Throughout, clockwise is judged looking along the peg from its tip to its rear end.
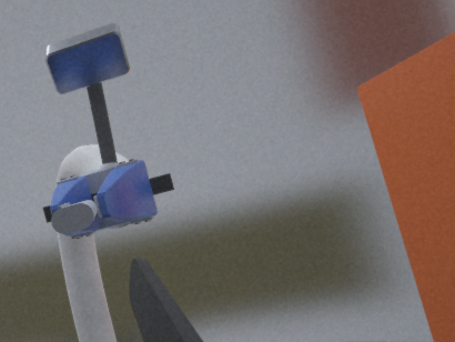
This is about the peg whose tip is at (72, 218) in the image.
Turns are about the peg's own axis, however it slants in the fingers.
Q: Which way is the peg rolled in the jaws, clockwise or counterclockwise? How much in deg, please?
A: 1° counterclockwise
